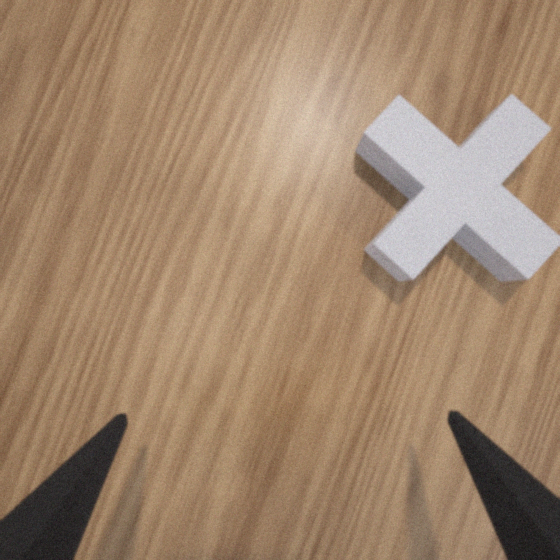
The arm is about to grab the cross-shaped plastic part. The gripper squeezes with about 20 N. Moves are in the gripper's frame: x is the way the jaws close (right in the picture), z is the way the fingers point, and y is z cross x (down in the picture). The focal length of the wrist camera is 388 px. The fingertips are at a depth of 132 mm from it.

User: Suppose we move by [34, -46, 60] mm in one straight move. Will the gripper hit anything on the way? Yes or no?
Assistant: Yes

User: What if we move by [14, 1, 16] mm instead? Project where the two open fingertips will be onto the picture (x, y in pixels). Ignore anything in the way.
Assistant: [178, 390] and [467, 387]

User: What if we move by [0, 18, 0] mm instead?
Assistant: [135, 457] and [440, 454]
